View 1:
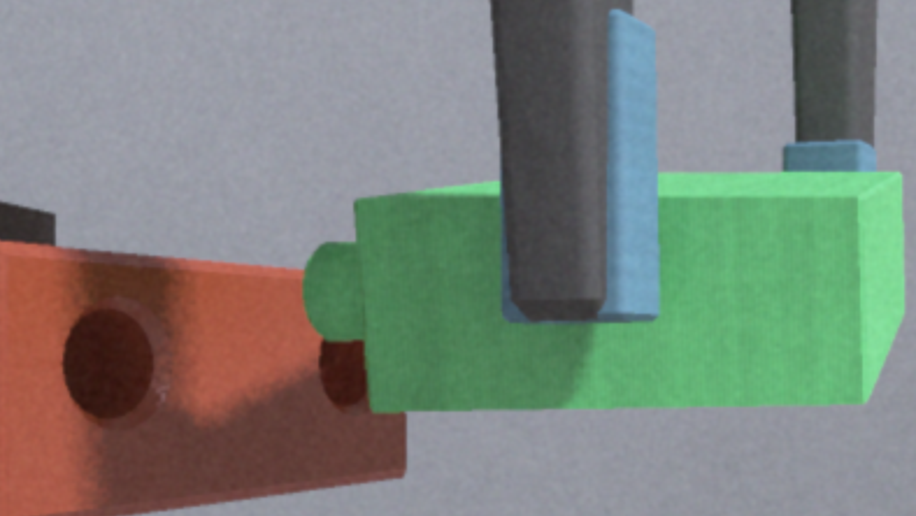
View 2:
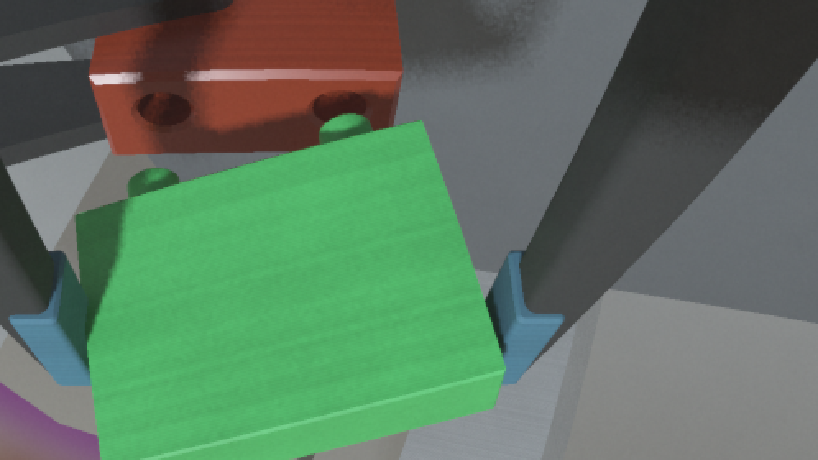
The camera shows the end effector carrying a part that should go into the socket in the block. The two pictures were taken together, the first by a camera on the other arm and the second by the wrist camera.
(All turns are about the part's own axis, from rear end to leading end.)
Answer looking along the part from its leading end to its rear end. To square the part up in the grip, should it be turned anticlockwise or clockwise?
anticlockwise

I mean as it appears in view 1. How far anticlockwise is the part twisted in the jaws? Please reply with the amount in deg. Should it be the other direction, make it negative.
9.9

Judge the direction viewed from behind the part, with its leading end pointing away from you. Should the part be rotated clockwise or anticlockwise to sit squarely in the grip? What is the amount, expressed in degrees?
clockwise, 9.9°

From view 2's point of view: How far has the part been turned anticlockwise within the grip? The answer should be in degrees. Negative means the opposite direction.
9.9
